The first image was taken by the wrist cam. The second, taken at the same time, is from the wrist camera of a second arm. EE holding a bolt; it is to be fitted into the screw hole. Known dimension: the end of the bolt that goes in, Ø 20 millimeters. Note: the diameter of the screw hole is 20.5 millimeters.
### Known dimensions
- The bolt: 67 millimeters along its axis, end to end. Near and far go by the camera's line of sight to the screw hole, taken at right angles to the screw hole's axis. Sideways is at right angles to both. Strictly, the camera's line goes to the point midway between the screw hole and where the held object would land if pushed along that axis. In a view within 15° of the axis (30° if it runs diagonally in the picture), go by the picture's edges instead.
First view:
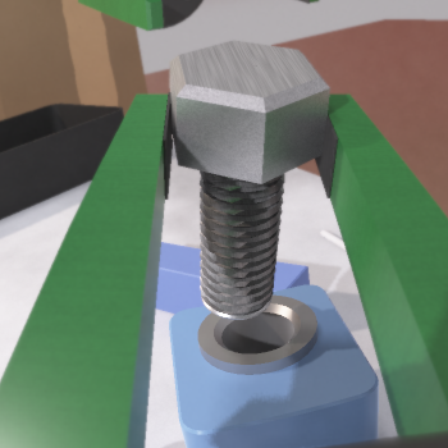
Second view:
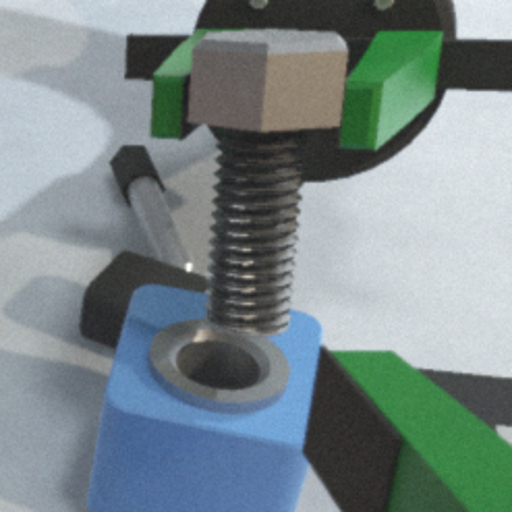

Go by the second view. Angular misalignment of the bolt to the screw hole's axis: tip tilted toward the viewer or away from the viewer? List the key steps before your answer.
If it were straight, the bolt would be seen about 56° from end-on
It's seen about 71° from end-on
Its top leans 71 - 56 = 15° away from the viewer, so its tip points toward the viewer
Answer: Toward

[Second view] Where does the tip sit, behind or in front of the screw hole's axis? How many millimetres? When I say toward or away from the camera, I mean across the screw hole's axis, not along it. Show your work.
The second view: tip at (245,324), screw hole at (219,358)
The first view: tip at (236,295), screw hole at (257,327)
Let g be the gap along the axis, d the offset away from the second view's camera, and s the offset to the right in the second view
s ≈ 4.2 mm
In the second view it looks 9.3 mm out along the axis: 0.81 g + 0.58 d - 0.01 s = 9.3
In the first view it looks 9.4 mm out along the axis: 0.81 g - 0.58 d - 0.04 s = 9.4
Solving: g = 11.7 mm, d = -0.2 mm
Answer: In front, 0.2 mm

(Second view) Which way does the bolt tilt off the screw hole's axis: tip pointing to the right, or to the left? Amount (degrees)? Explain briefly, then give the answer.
Tip at (245,324)
50 mm back along its center line: (263,112)
If it were straight, that would be at (293,132)
The difference has a component of 33.4 px to the left
At about 4.82 px/mm, that's 33.4 / 4.82 = 6.9 mm
Its top leans asin(6.9 / 50) = 8° that way, so its tip points to the right
Answer: Right, 8 degrees
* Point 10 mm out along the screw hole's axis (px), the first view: (252,298)
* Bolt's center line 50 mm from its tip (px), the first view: (244,135)
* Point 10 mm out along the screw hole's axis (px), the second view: (226,325)
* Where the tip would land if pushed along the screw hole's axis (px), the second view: (236,363)
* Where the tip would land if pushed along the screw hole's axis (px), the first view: (242,329)
